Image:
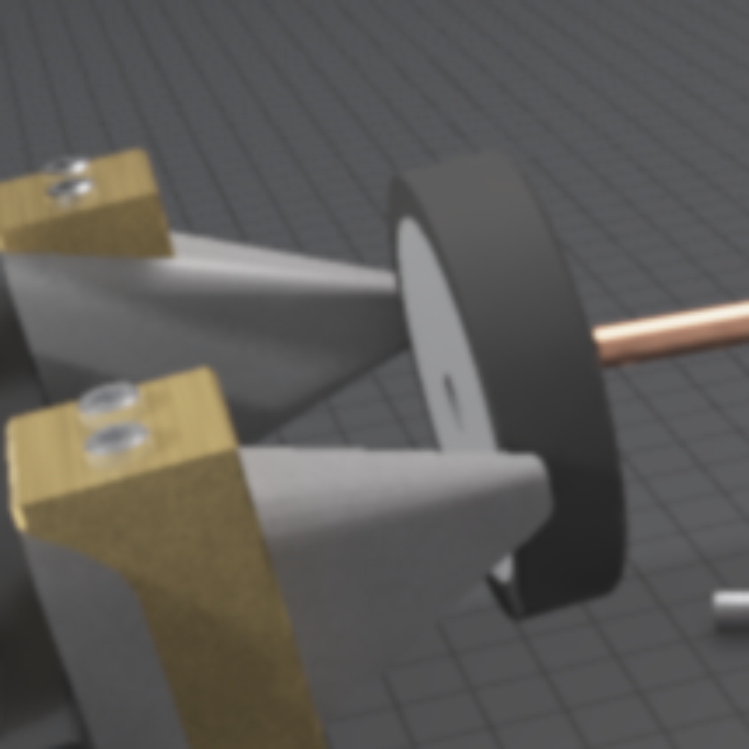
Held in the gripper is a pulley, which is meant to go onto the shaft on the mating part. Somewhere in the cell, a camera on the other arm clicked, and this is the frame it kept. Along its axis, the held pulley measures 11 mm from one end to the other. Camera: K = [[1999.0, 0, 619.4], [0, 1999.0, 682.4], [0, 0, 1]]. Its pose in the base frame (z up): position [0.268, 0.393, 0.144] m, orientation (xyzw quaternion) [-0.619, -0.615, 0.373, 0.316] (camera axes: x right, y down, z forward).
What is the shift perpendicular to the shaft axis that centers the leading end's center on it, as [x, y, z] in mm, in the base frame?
[-7.7, -2.4, -1.3]

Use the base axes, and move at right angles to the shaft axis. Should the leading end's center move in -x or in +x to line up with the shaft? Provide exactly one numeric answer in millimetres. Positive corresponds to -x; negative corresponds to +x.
7.7
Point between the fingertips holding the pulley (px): [484, 384]
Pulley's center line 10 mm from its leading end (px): [458, 401]
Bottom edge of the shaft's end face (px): [599, 370]
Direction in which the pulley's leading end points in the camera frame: [0.94, -0.28, 0.19]

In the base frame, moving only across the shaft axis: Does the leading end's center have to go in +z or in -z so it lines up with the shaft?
-z
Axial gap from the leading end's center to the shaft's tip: 6.4 mm
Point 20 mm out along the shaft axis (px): [408, 382]

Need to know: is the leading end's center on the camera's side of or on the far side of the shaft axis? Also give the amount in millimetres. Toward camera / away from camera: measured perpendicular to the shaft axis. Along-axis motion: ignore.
8.0 mm to the camera's side

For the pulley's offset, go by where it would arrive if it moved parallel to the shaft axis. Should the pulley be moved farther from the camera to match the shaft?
Yes

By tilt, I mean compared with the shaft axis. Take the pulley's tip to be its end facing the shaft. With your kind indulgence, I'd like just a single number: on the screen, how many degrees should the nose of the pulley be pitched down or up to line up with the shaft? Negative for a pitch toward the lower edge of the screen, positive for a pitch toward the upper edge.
-5°

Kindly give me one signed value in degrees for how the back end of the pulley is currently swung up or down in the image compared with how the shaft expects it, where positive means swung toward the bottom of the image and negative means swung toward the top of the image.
+5°
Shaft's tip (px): [596, 349]
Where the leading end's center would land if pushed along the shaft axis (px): [615, 365]
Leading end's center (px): [554, 376]

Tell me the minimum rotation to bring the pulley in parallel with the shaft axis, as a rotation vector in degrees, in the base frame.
[-4, -1, -3]
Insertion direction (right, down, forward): [0.96, -0.20, 0.19]
